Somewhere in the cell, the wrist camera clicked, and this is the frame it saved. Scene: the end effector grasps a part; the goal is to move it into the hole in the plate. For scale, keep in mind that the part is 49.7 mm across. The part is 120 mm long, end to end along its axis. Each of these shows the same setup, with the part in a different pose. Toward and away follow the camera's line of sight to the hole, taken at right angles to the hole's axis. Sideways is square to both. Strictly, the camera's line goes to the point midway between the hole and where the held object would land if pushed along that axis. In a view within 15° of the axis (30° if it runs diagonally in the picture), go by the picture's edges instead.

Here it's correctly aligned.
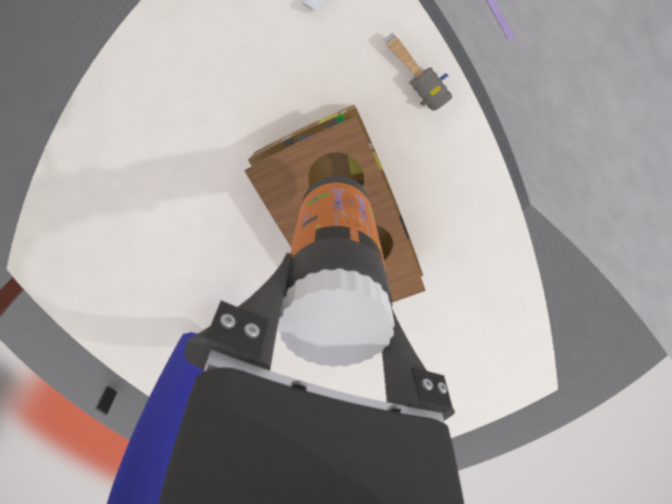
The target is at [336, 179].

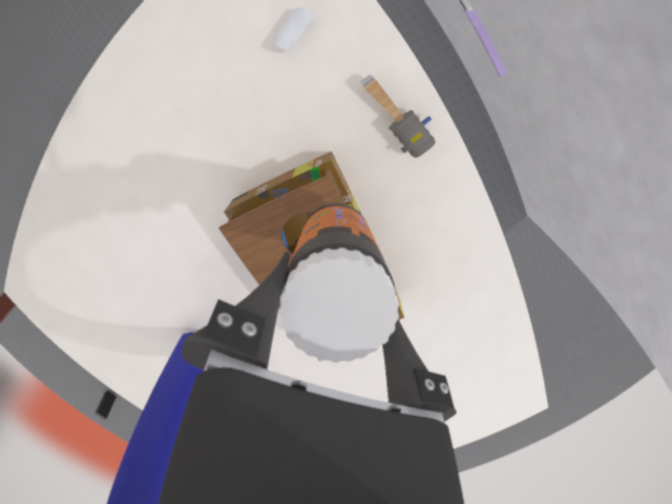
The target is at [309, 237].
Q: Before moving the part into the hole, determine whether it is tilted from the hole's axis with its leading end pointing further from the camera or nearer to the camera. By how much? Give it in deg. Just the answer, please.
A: further, 14.9°

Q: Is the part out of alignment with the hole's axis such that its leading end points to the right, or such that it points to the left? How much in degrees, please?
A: right, 0.9°

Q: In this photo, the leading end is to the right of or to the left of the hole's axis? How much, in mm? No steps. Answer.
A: right, 21.5 mm

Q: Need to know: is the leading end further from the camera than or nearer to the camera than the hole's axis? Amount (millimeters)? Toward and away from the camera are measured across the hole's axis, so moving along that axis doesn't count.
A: nearer, 24.2 mm
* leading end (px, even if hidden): [336, 235]
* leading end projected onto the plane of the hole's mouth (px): [336, 215]

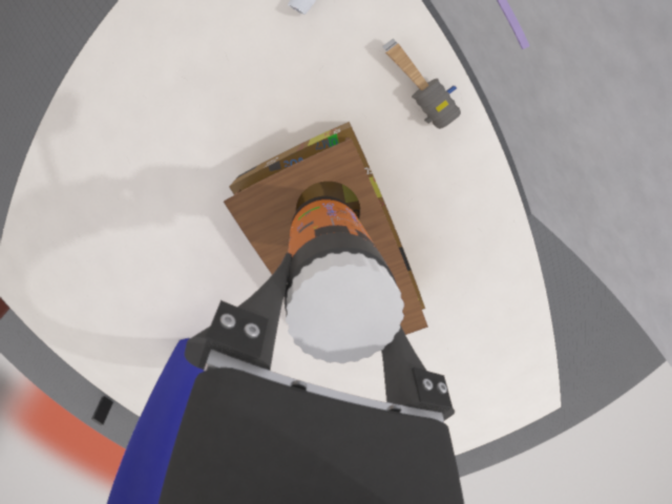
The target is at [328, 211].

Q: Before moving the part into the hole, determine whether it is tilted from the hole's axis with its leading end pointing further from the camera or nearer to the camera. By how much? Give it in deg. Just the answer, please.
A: further, 10.4°

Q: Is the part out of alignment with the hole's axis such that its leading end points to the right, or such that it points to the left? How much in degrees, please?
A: left, 5.0°

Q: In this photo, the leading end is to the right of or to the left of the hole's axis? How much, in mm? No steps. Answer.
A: left, 2.5 mm

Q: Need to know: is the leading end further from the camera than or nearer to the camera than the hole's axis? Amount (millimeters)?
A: further, 6.2 mm
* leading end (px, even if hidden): [324, 227]
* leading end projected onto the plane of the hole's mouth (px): [324, 218]

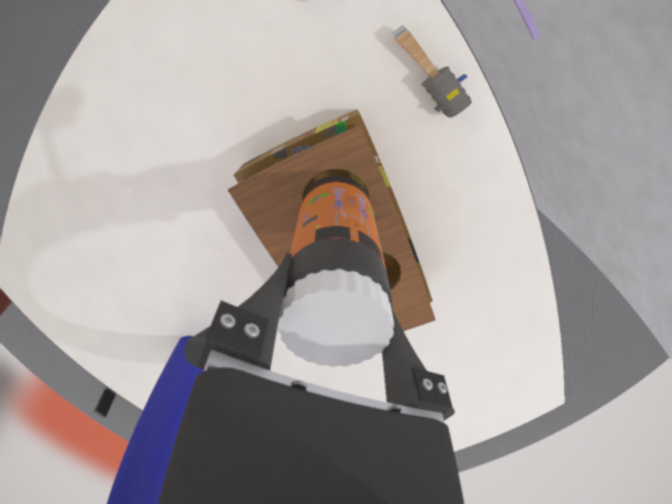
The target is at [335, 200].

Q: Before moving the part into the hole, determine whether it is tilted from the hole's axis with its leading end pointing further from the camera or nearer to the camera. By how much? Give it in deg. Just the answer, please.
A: 0.0°

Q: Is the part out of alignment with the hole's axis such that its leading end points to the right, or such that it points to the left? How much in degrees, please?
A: 0.0°

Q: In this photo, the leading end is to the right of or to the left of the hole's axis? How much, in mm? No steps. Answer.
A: right, 0.4 mm

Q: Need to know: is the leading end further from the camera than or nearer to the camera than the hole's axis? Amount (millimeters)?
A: nearer, 0.3 mm
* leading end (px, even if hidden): [336, 206]
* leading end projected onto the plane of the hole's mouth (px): [336, 200]

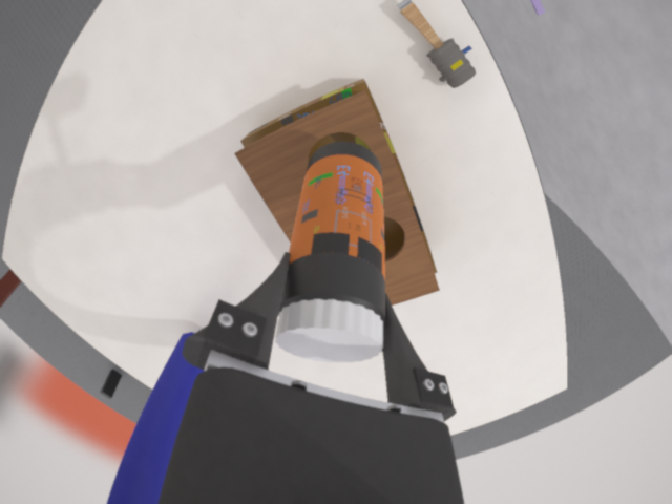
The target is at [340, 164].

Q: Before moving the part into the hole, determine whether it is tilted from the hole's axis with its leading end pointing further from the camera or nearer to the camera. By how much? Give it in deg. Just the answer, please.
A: nearer, 17.3°

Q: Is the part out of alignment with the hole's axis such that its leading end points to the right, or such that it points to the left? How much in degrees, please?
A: right, 2.3°

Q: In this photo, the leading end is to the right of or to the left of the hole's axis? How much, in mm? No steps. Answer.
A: right, 2.8 mm

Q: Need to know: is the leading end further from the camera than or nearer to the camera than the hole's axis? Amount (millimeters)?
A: nearer, 6.8 mm
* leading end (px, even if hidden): [344, 170]
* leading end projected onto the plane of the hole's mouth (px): [344, 156]

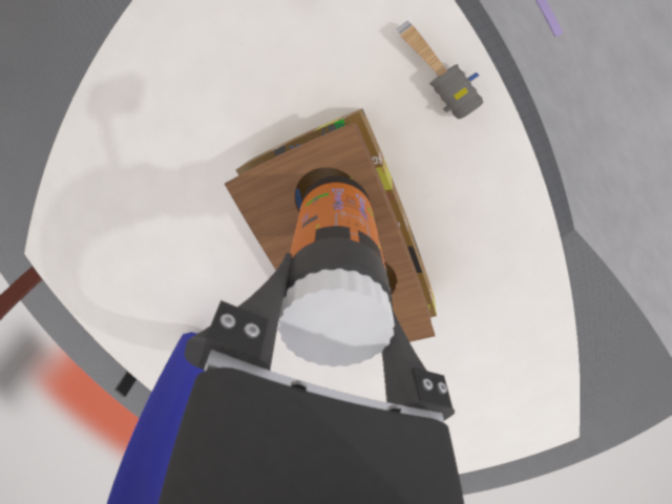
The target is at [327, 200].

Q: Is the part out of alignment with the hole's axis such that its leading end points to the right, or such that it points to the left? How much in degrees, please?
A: left, 8.8°

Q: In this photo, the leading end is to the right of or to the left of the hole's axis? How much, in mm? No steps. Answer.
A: right, 7.6 mm

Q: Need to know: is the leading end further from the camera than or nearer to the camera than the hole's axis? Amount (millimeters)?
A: further, 0.5 mm
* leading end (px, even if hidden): [336, 207]
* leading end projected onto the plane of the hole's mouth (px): [336, 205]

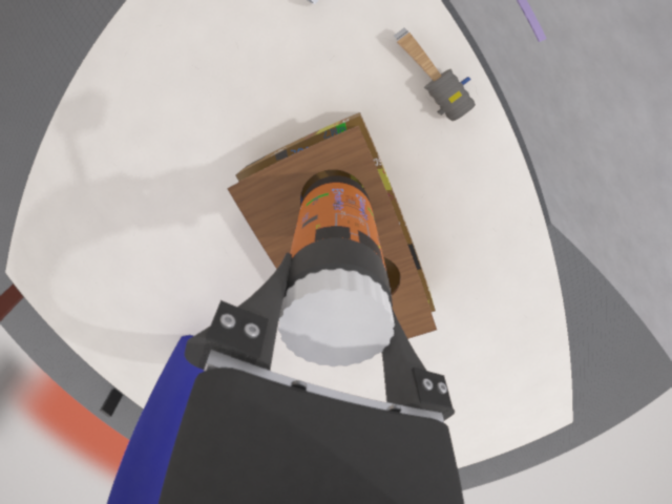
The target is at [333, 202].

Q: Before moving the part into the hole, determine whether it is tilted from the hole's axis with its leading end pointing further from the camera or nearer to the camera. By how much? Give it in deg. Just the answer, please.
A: nearer, 1.4°

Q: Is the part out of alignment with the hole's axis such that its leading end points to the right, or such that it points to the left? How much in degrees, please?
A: left, 4.0°

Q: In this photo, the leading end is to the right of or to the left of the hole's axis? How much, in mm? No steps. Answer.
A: right, 2.5 mm

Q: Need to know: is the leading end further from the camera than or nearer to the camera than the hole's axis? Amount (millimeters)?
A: 0.0 mm
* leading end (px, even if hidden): [336, 207]
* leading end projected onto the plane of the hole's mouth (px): [336, 202]

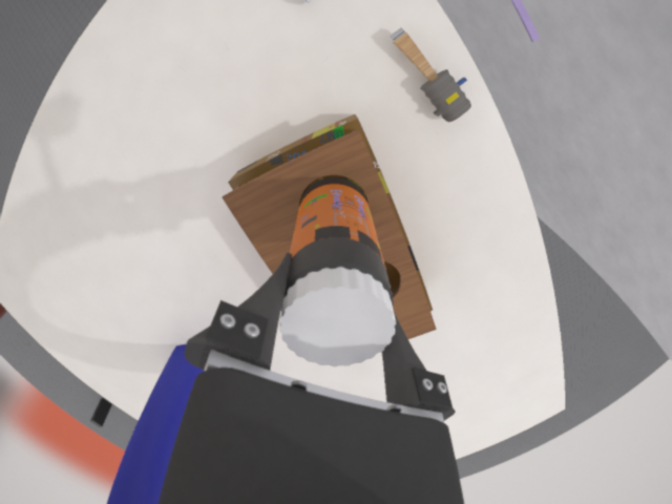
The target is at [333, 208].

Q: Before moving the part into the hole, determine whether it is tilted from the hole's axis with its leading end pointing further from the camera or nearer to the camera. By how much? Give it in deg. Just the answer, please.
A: nearer, 0.3°

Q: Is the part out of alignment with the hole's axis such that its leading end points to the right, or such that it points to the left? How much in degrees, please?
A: left, 0.4°

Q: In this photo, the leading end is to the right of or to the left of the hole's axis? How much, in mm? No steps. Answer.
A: right, 0.2 mm

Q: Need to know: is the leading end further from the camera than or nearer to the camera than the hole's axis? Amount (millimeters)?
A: nearer, 0.2 mm
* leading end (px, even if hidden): [333, 208]
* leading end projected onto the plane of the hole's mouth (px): [333, 207]
